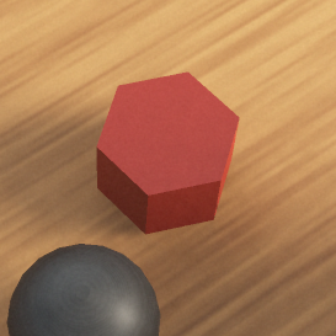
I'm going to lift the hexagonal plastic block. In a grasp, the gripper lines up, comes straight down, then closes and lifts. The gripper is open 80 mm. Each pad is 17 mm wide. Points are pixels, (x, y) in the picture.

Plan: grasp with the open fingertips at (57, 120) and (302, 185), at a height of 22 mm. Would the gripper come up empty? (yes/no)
no
